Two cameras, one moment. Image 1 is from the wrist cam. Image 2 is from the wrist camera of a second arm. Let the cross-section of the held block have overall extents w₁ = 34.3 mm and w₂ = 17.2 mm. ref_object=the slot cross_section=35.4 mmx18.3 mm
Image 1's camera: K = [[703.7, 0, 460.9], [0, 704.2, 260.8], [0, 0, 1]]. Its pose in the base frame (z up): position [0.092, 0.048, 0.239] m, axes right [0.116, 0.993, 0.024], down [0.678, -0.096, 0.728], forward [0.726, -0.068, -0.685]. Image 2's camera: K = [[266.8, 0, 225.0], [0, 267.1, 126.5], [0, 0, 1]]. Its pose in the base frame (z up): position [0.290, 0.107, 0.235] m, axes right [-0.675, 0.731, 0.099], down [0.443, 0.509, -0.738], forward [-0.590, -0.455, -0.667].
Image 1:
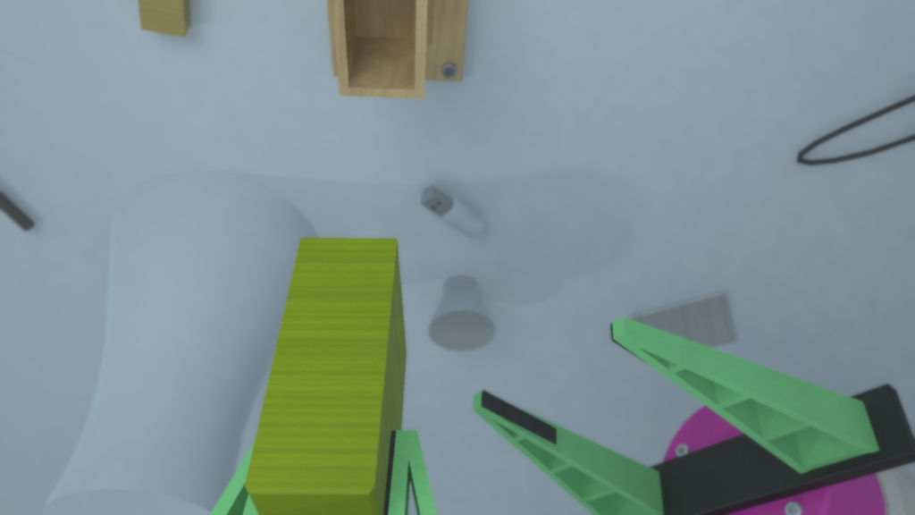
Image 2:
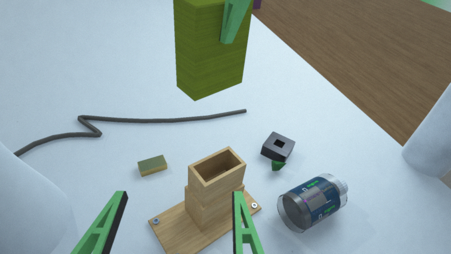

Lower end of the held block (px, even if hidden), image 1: (358, 297)
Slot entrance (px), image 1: (380, 30)
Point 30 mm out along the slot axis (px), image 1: (373, 95)
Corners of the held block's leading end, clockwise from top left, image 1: (306, 237), (393, 238), (403, 347), (329, 347)
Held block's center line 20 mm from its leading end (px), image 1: (347, 383)
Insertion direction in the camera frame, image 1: [-0.02, -0.73, 0.68]
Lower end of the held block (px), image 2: (210, 85)
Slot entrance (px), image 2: (217, 164)
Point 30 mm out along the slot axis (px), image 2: (221, 138)
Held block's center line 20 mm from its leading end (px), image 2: (211, 53)
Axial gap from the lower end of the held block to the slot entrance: 79.9 mm
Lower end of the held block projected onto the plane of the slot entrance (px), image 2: (204, 171)
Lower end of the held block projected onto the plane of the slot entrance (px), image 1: (381, 74)

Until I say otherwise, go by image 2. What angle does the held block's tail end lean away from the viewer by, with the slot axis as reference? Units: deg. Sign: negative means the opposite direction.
1

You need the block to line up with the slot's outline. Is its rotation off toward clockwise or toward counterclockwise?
It's off toward counterclockwise.

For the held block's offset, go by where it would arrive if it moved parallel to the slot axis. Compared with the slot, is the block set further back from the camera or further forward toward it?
Further forward

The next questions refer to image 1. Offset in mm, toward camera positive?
-13.2 mm

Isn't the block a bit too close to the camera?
No
